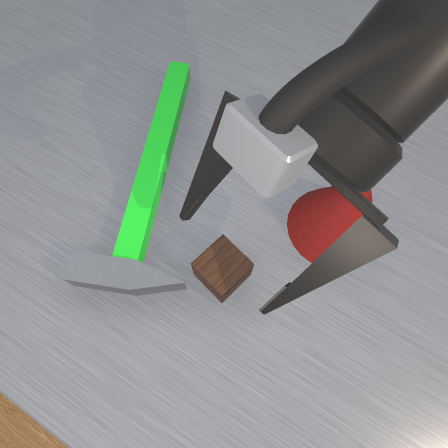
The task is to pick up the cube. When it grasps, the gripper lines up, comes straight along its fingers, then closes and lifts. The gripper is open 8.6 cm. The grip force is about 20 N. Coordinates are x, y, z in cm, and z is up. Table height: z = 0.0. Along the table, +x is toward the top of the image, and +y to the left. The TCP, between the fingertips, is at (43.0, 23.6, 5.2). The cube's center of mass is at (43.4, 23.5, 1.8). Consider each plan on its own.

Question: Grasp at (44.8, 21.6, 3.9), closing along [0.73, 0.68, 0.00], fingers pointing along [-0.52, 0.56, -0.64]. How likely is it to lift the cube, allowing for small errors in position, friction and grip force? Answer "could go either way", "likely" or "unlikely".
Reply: unlikely

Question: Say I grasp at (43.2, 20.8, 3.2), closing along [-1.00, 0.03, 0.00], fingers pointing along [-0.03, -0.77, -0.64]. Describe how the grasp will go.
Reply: It slips out of the fingers as they lift.

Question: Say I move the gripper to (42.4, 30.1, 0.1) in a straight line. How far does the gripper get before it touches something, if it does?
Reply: About 5.1 cm

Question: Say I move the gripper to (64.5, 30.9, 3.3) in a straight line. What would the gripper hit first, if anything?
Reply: Nothing
